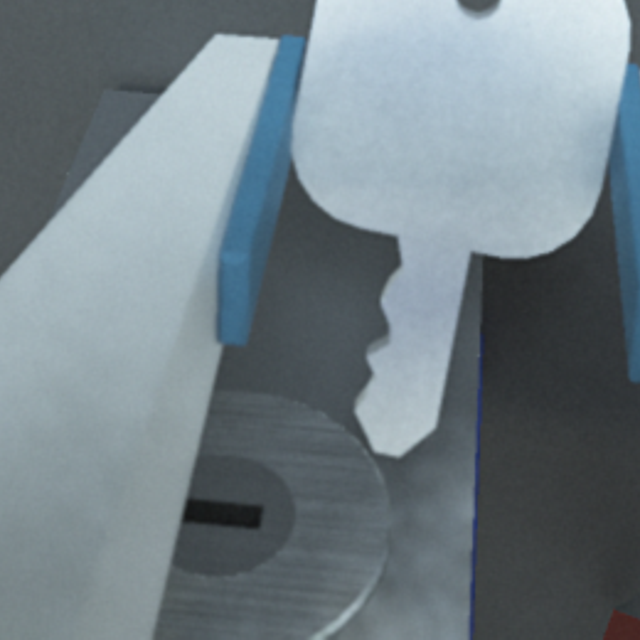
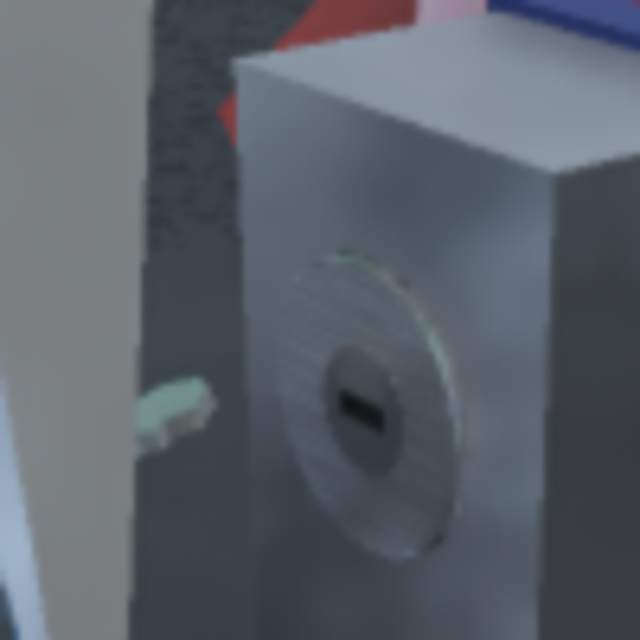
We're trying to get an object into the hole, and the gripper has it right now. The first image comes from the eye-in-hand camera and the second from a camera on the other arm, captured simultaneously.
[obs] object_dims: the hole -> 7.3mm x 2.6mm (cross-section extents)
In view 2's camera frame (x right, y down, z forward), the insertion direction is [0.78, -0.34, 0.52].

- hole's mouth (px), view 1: (220, 514)
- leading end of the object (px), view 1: (387, 447)
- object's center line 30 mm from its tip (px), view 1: (457, 97)
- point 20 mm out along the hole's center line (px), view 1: (223, 327)
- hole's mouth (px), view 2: (363, 411)
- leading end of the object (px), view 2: (207, 391)
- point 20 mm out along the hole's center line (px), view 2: (192, 461)
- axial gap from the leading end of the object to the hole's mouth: 8.9 mm
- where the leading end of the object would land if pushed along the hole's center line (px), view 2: (279, 371)
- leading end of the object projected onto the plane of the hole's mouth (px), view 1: (382, 528)
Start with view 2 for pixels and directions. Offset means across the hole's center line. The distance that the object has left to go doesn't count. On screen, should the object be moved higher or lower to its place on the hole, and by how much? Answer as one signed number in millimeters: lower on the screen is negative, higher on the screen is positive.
-6.0 mm
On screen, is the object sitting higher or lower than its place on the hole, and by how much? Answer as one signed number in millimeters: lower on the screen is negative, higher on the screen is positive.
+6.0 mm
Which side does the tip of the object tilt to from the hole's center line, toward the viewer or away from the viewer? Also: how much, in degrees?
toward, 15.9 degrees
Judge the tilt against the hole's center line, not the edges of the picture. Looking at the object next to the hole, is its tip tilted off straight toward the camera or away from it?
Its tip is tilted off toward the camera.
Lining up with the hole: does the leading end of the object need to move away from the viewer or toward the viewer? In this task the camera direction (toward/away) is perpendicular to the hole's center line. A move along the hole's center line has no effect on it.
toward
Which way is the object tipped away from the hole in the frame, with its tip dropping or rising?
rising
